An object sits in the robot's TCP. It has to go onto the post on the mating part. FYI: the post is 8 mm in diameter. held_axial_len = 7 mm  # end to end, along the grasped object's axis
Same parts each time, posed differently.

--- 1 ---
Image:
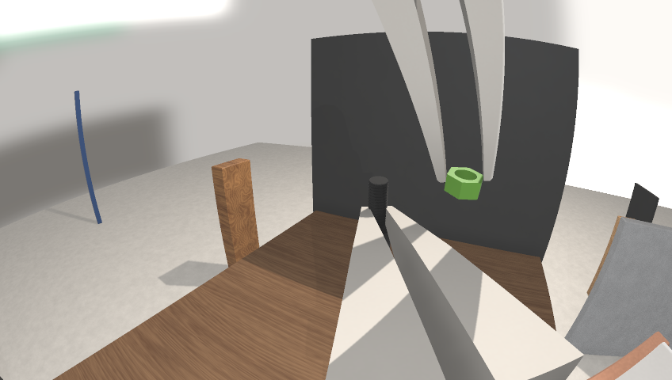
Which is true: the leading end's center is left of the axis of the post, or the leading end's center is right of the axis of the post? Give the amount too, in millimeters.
32 mm right
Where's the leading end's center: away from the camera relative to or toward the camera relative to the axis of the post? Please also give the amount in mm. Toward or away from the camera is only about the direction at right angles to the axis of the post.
2 mm toward
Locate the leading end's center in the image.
(462, 191)
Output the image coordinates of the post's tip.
(378, 180)
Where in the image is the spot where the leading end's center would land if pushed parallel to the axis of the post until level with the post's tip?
(462, 192)

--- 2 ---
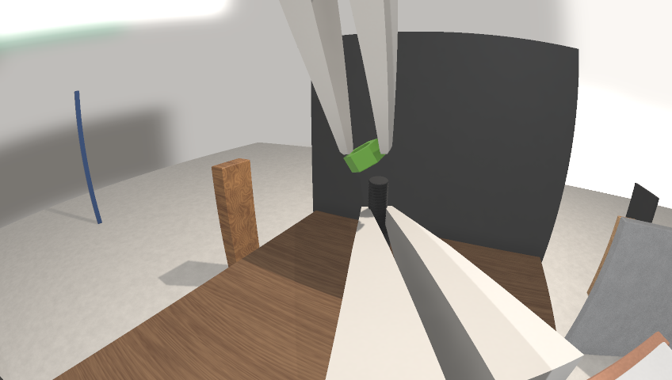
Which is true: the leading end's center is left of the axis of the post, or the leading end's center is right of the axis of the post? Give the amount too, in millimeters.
4 mm left
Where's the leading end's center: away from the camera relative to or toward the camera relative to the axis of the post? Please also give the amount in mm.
0 mm
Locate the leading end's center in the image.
(369, 163)
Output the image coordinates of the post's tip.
(378, 180)
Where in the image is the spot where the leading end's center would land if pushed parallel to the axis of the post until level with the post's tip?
(369, 179)

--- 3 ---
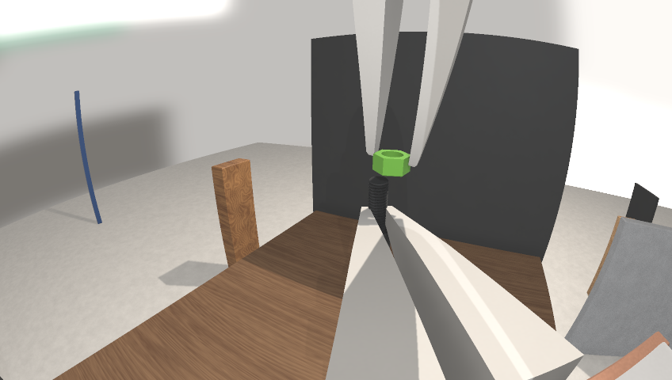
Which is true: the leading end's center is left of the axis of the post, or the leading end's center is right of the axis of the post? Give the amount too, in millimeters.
5 mm right
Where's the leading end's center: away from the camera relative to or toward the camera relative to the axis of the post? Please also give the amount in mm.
2 mm away
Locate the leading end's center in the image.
(391, 170)
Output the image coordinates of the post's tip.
(378, 180)
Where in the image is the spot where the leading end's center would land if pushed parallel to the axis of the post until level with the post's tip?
(390, 178)

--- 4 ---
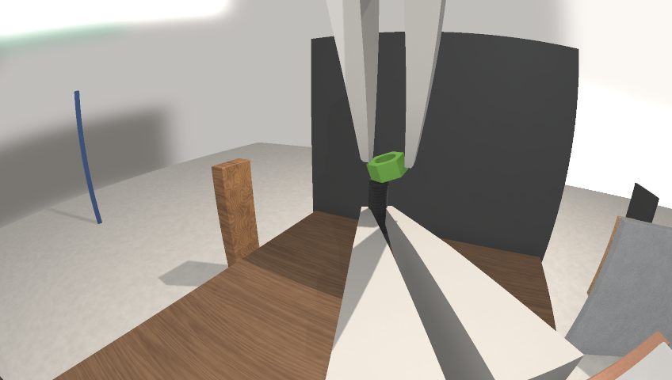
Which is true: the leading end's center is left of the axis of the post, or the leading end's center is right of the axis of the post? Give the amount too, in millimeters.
4 mm right
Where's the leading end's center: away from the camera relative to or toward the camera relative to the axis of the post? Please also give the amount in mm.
1 mm toward
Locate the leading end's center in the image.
(390, 174)
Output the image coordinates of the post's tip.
(378, 180)
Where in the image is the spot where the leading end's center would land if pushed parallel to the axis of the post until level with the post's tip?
(389, 181)

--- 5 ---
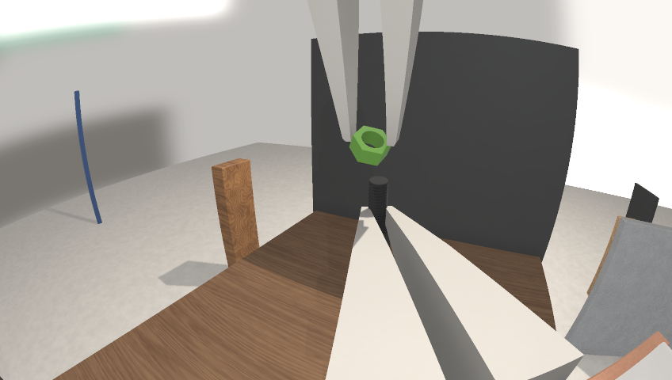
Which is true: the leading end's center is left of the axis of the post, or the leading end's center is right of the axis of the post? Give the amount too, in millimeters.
4 mm left
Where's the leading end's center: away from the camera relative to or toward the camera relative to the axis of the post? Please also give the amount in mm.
2 mm away
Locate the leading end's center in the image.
(367, 151)
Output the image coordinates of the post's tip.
(378, 180)
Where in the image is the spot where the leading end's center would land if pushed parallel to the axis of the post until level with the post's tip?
(367, 177)

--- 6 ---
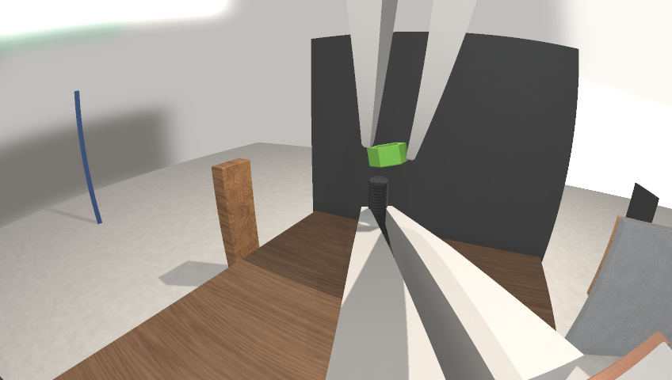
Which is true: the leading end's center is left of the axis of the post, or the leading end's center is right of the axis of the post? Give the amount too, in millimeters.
4 mm right
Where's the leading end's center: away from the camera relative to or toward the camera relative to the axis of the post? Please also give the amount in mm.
1 mm toward
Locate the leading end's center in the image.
(389, 163)
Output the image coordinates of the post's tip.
(378, 180)
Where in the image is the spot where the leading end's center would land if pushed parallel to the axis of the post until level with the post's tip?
(388, 181)

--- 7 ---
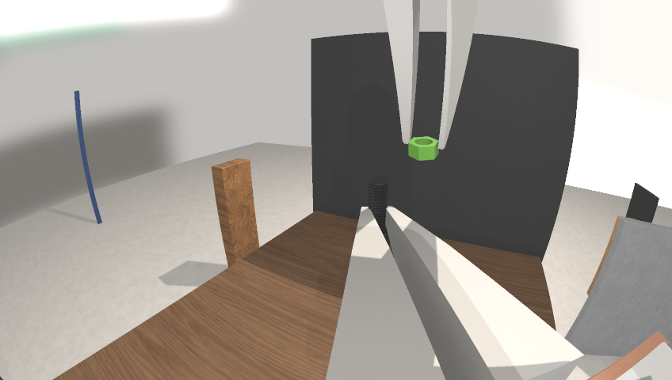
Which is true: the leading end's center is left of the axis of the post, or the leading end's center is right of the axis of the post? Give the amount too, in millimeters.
19 mm right
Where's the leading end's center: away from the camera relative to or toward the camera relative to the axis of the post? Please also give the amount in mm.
29 mm away
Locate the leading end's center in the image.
(423, 154)
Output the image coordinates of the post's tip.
(378, 180)
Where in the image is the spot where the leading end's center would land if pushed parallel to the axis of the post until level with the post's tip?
(423, 156)

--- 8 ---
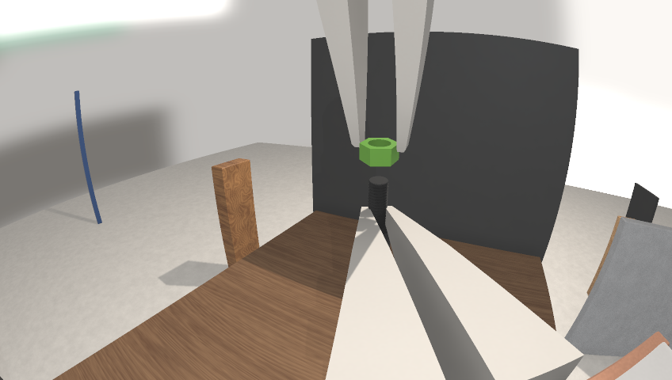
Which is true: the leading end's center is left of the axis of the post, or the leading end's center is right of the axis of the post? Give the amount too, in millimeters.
0 mm
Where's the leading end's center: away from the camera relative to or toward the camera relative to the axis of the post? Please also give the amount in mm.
0 mm
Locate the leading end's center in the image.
(379, 160)
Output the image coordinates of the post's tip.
(378, 180)
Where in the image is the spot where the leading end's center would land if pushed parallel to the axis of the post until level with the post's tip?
(378, 180)
